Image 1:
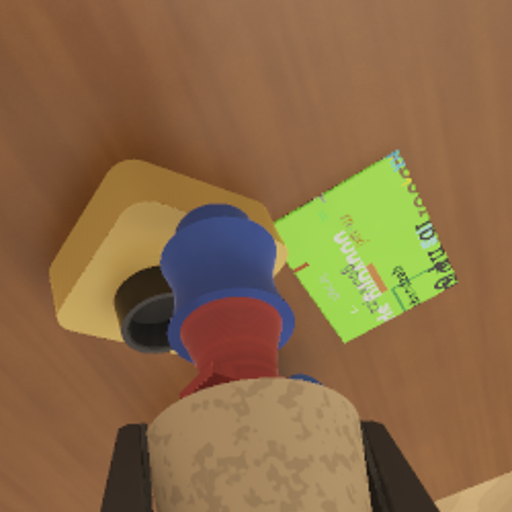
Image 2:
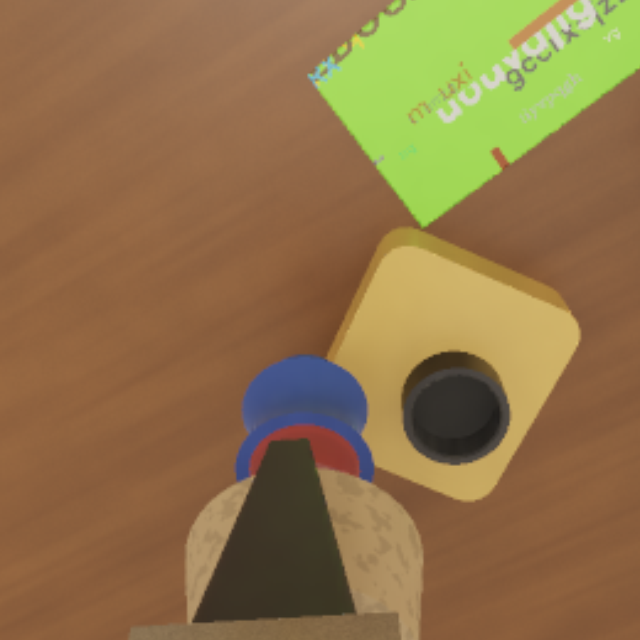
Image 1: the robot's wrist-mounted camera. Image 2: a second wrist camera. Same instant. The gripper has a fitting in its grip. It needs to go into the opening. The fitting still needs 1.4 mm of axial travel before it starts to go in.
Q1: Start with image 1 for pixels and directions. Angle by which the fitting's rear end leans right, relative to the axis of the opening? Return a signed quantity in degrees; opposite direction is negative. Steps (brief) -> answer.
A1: Leading end at (213, 231)
50 mm back along its center line: (252, 448)
If it were straight, that would be at (301, 434)
The difference has a component of 51.1 px left
At about 6.31 px/mm, that's 51.1 / 6.31 = 8.1 mm
Its rear end leans asin(8.1 / 50) = 9° that way, so its leading end points right
So: -9
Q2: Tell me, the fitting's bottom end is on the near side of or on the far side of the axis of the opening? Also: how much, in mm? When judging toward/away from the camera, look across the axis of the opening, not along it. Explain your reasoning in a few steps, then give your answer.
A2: Image 1: leading end at (213, 231), opening at (164, 324)
Image 2: leading end at (305, 389), opening at (456, 417)
Let g be the gap along the axis, d the offset away from image 1's camera, and s the offset to the right in image 1
s ≈ 17.0 mm
In image 1 it looks -15.3 mm out along the axis: 0.77 g + 0.64 d - 0.04 s = -15.3
In image 2 it looks -27.1 mm across the axis (right is positive): 0.98 d - 0.18 s = -27.1
Solving: g = 1.4 mm, d = -24.5 mm
So: near side, 24.5 mm
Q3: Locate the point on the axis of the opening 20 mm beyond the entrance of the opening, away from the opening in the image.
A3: (186, 393)
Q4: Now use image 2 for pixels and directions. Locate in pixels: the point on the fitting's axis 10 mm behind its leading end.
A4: (304, 417)
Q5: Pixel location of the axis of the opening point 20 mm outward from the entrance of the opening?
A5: (465, 466)
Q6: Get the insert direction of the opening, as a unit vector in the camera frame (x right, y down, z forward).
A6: [0.08, -0.40, 0.91]
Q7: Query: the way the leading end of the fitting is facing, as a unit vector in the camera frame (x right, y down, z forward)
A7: [0.01, -0.53, 0.85]
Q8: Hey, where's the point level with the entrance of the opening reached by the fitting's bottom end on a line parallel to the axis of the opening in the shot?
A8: (305, 386)
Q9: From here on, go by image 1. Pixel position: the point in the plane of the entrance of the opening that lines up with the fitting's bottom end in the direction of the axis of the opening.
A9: (211, 226)
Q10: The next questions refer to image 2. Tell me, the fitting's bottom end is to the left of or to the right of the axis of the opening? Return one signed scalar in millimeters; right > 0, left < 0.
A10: -28.9
